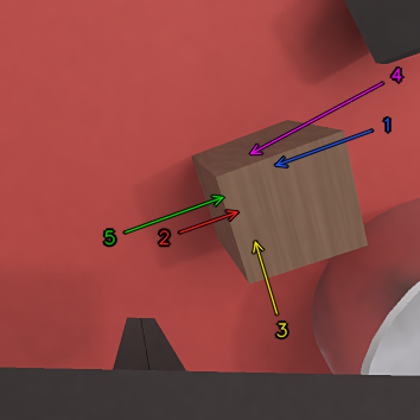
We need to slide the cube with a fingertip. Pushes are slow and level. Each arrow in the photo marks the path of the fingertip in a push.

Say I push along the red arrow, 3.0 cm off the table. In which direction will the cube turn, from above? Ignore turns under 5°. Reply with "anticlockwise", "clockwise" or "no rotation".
no rotation
